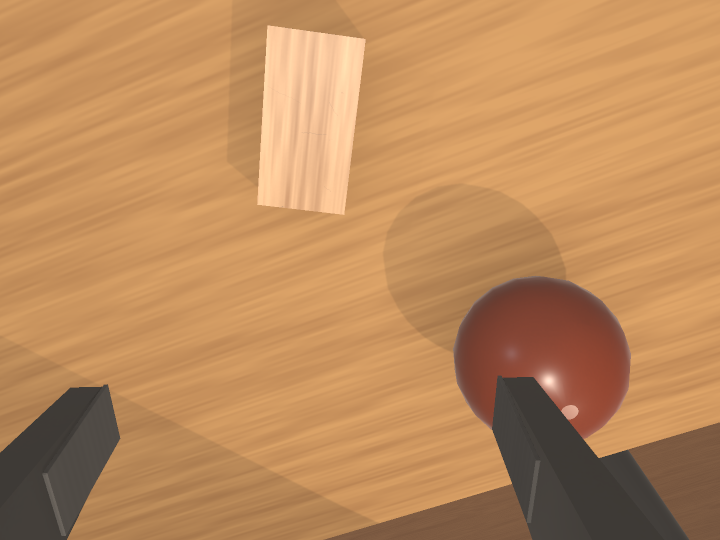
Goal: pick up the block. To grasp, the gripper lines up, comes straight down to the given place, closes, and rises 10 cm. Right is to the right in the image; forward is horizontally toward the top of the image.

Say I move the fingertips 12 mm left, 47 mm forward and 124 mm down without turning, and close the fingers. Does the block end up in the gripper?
Yes

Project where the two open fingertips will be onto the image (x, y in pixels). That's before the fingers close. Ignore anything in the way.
(187, 108) and (395, 105)

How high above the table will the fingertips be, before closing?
9 mm

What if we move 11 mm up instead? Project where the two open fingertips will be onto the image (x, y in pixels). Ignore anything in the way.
(92, 448) and (508, 438)

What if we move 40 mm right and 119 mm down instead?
(324, 227) and (518, 224)

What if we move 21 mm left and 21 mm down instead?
(63, 357) and (390, 350)

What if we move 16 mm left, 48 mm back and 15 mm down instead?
(106, 524) and (404, 516)

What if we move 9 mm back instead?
(122, 446) and (490, 437)

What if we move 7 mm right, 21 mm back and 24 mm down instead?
(190, 418) and (489, 411)
